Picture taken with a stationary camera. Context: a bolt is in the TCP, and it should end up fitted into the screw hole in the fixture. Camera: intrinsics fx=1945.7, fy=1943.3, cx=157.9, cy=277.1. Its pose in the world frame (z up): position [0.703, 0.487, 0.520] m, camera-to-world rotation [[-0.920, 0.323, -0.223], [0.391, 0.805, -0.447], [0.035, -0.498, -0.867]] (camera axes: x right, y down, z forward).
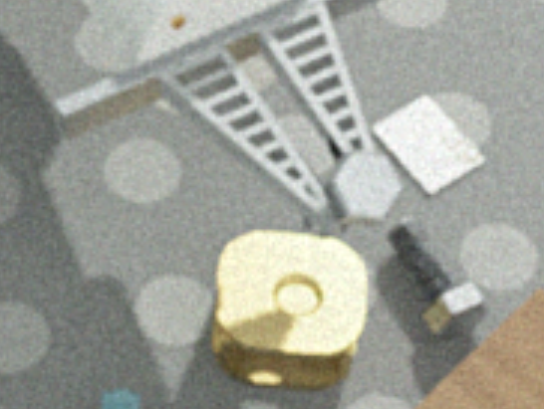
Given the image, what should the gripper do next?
Swing the bolt's tail end 15 deg to the left and 14 deg away from the viewer, pivoting on its tip. Shift the bolt 2 mm to the left and 5 mm away from the viewer. Then push it straight in.
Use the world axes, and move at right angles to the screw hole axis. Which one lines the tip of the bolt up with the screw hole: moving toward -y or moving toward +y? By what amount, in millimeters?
5 mm -y
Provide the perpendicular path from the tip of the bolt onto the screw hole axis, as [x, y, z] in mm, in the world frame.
[-1.1, -5.4, 0.0]
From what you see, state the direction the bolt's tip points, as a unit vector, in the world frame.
[0.09, -0.34, -0.94]
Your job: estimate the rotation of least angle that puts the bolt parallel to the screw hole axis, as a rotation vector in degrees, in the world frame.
[20, 5, 0]
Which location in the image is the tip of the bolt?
(320, 221)
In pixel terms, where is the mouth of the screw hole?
(298, 294)
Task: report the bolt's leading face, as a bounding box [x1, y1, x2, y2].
[301, 202, 339, 240]
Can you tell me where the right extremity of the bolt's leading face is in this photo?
(338, 226)
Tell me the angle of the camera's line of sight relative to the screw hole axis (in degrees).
30
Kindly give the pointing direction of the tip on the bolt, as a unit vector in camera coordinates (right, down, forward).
[-0.24, 0.22, 0.94]
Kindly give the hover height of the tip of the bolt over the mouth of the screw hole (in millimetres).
53
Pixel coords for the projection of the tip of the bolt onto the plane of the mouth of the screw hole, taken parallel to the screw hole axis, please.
(302, 309)
